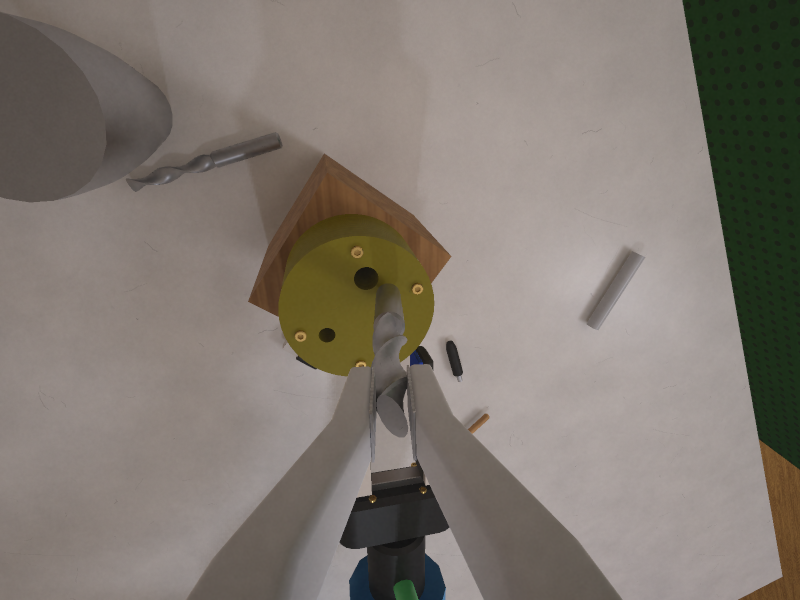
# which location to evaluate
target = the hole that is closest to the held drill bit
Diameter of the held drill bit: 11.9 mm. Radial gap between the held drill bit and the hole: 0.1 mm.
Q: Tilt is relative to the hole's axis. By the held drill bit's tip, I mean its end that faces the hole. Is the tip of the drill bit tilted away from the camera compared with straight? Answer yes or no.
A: yes

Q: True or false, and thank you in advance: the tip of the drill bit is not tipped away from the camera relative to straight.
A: False

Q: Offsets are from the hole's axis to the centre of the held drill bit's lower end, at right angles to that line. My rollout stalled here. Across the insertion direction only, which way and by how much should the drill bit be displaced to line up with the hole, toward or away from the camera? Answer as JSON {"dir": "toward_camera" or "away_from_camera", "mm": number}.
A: {"dir": "toward_camera", "mm": 9.8}

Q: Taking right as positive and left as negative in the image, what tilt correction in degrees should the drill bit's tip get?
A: -5.0°

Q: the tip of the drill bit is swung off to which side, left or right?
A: right

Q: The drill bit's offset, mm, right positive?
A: 7.7 mm
